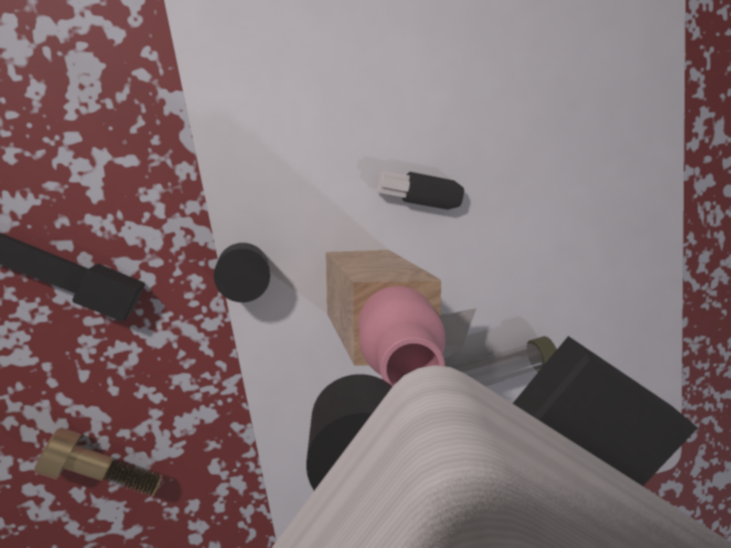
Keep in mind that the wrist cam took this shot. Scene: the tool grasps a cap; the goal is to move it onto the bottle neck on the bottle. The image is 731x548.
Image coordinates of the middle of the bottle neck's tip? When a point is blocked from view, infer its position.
(412, 368)
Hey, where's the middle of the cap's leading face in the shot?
(359, 418)
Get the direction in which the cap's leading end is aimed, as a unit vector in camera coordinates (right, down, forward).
[-0.05, -0.21, 0.98]
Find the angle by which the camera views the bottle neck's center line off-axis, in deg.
24 degrees
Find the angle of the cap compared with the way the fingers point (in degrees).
4 degrees
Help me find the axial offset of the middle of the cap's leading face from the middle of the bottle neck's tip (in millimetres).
16.5 mm
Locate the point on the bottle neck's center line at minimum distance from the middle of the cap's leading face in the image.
(420, 391)
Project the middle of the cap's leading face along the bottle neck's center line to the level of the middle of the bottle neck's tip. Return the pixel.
(357, 392)
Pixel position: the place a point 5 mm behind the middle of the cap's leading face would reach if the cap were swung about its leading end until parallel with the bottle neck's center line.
(359, 426)
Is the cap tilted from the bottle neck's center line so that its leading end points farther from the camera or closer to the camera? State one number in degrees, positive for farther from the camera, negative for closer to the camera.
0
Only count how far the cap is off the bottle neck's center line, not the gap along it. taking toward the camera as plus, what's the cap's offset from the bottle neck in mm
-4.3 mm
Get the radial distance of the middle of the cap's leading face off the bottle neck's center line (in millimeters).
18.9 mm
